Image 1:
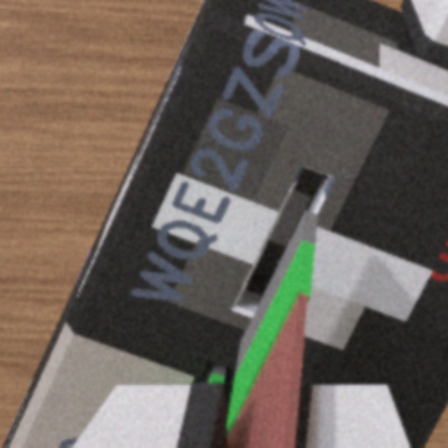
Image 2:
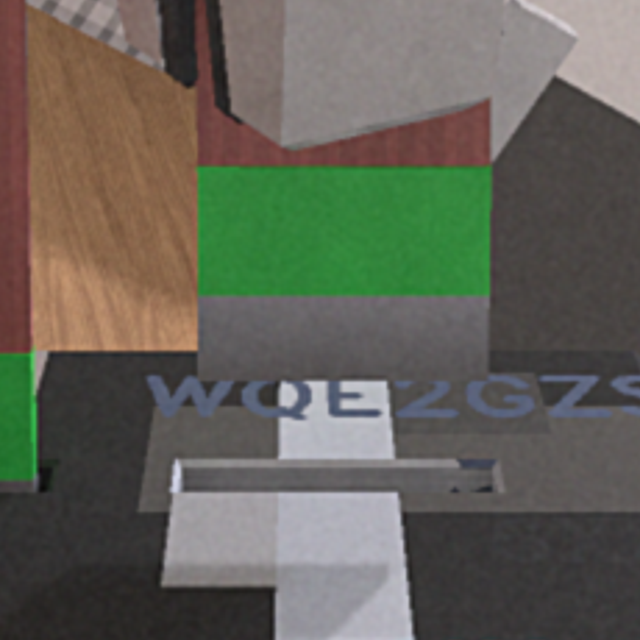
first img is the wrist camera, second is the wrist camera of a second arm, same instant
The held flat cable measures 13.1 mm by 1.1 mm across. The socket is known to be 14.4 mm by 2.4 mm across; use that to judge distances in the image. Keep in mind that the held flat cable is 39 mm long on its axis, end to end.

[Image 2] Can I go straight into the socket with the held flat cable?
Yes. It's lined up and straight, so guide it straight in.
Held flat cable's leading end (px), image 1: [279, 278]
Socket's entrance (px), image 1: [282, 244]
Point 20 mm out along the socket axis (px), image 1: [260, 424]
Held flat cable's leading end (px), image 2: [342, 376]
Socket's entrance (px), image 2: [337, 475]
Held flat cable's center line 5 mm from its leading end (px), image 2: [343, 270]
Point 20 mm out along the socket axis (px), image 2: [338, 50]
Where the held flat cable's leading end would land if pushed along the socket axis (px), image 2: [342, 475]
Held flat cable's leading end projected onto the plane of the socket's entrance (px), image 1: [283, 242]
